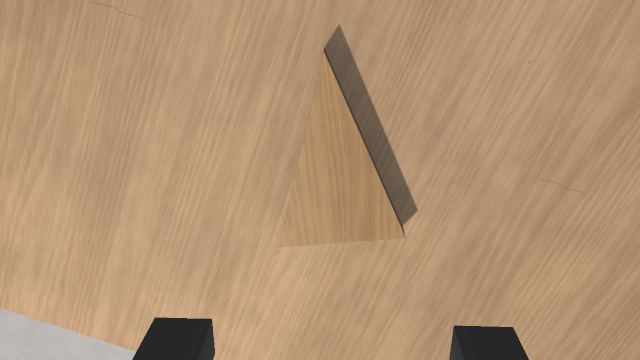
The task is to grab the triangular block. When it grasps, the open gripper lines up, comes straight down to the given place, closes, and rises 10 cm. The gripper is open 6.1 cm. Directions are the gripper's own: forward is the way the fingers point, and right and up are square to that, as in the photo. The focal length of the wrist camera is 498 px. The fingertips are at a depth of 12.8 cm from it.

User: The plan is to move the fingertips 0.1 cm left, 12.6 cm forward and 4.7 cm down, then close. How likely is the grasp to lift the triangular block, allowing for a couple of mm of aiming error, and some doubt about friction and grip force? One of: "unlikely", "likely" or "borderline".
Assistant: borderline

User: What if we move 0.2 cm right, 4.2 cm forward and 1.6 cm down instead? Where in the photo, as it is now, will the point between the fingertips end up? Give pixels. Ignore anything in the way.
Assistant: [338, 295]

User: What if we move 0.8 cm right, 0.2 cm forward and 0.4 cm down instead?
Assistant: [362, 346]

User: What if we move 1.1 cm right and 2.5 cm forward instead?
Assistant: [367, 284]

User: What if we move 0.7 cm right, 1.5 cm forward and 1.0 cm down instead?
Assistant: [356, 331]
